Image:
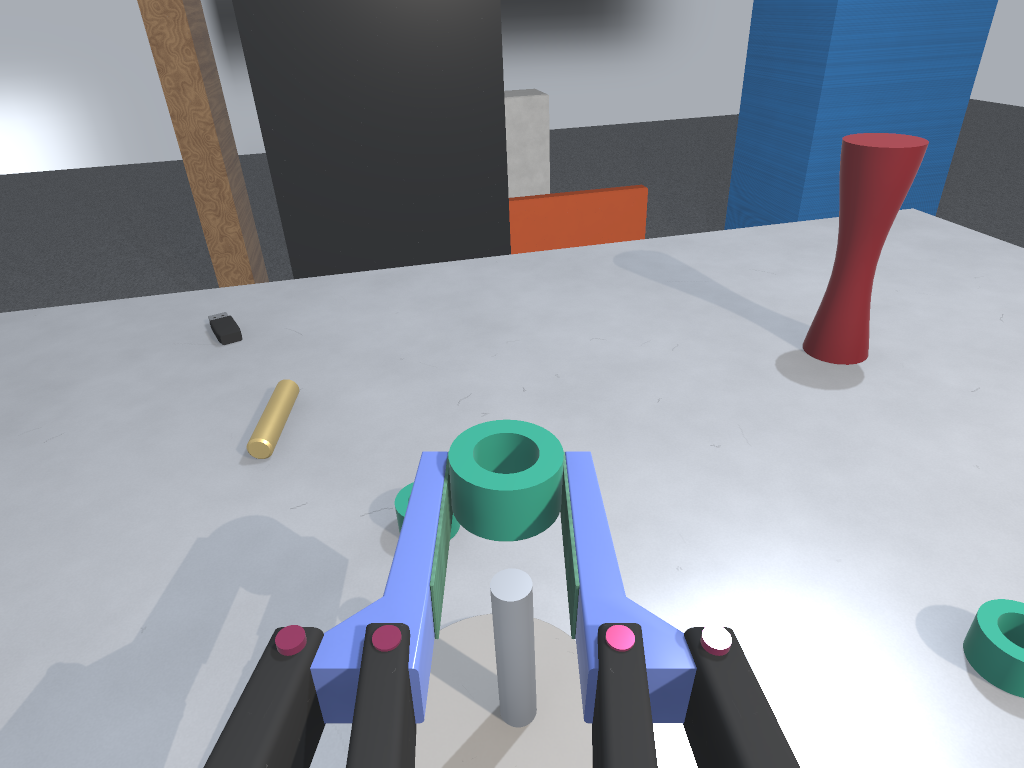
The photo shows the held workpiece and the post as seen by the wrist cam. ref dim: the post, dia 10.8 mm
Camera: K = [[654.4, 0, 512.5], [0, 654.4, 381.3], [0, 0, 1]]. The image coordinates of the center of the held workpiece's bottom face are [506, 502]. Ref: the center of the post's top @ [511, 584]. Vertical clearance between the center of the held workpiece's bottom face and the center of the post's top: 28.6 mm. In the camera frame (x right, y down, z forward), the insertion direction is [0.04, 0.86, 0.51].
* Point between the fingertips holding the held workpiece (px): [506, 476]
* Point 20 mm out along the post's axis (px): [507, 525]
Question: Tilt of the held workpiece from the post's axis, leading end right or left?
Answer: Left
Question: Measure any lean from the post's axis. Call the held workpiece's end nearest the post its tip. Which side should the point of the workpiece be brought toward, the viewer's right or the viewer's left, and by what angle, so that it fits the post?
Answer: The viewer's right, 2°
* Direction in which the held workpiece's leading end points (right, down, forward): [0.00, 0.85, 0.52]
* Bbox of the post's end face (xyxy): [490, 568, 532, 601]
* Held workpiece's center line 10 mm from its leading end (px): [506, 468]
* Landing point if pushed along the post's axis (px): [511, 589]
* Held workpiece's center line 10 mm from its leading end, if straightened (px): [504, 468]
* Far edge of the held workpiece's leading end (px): [504, 468]
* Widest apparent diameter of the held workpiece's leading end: 109 px
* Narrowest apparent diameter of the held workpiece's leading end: 74 px
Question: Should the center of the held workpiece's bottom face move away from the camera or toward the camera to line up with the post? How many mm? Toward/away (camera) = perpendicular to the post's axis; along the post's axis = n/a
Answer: 1.8 mm away
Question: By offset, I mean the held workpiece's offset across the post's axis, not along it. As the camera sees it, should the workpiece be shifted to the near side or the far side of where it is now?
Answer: the far side
